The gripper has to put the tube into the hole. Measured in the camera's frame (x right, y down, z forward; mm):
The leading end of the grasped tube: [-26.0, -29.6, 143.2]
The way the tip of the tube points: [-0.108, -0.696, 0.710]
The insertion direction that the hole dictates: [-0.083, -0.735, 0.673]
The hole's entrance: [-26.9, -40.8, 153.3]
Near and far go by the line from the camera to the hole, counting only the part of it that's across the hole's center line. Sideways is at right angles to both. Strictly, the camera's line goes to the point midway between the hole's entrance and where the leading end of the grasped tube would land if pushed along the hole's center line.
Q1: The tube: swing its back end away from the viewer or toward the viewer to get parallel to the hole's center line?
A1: Away

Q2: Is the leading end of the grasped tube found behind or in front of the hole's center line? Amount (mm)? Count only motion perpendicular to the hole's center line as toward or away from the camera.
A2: 0.2 mm behind

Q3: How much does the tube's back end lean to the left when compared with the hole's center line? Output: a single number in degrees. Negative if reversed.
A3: -1

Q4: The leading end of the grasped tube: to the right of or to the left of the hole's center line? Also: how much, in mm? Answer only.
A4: 0.4 mm left
